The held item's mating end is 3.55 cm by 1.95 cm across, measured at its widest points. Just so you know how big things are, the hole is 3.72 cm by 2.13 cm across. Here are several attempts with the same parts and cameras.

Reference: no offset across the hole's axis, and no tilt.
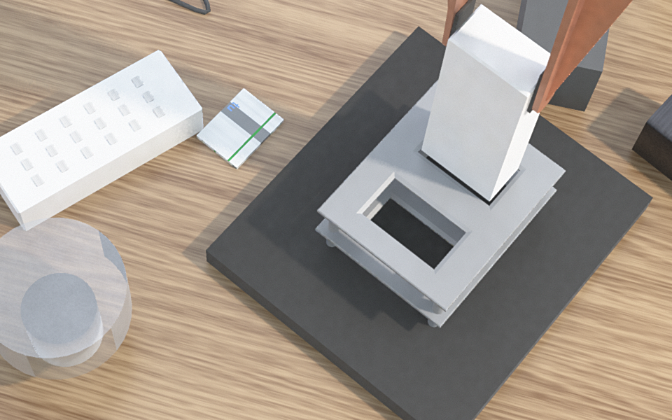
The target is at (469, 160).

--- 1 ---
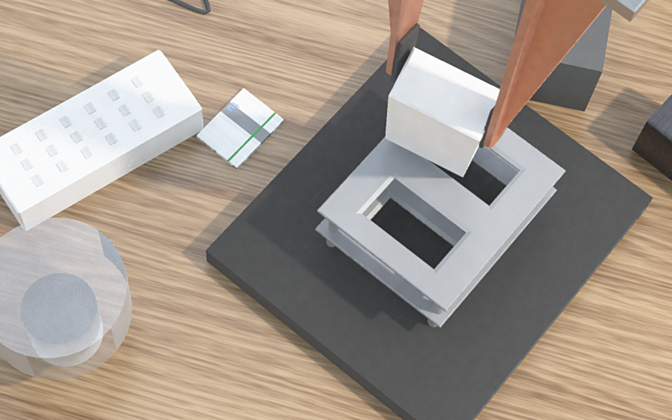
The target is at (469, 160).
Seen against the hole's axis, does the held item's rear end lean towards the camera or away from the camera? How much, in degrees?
towards, 18°
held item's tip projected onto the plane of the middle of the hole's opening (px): (432, 144)

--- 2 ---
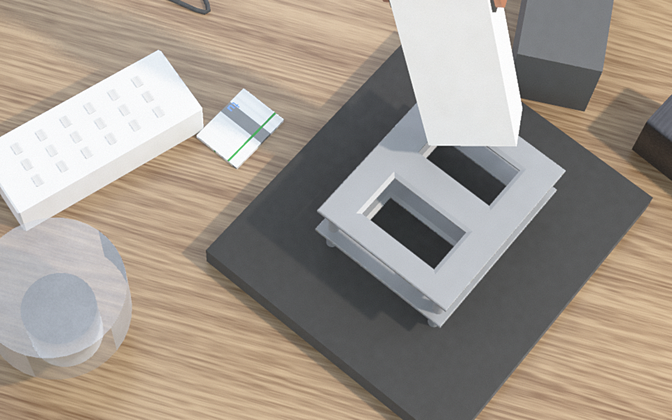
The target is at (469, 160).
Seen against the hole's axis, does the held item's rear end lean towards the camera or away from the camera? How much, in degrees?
away, 8°
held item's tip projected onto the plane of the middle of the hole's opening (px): (469, 149)

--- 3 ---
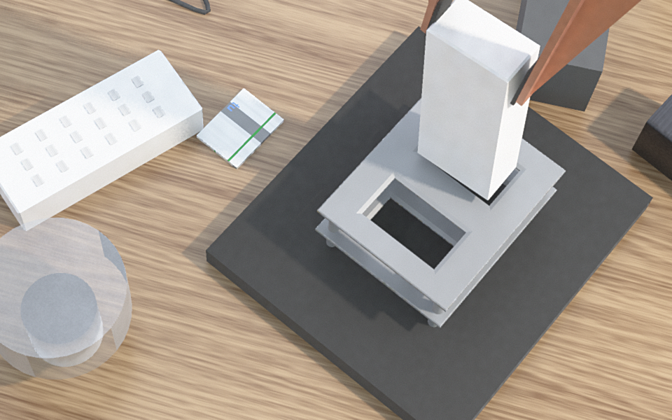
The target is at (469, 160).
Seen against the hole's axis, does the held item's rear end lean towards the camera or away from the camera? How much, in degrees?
away, 2°
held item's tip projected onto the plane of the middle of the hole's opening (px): (464, 165)
